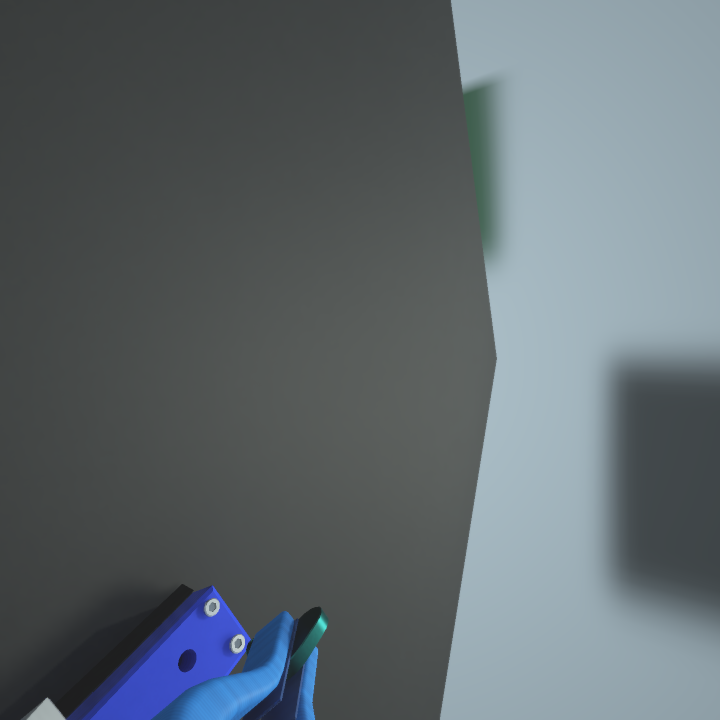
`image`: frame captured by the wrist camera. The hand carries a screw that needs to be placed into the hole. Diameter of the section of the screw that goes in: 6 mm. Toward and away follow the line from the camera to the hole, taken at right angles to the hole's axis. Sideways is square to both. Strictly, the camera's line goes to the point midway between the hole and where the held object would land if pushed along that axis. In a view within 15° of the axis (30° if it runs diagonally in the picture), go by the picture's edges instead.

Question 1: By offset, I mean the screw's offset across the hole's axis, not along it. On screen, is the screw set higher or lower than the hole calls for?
higher
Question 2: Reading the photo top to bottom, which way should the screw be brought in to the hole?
Toward the bottom
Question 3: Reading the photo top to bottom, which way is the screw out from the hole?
Toward the top
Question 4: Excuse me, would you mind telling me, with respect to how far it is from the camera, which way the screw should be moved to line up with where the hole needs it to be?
Nearer the camera
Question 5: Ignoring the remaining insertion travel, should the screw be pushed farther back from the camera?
No.
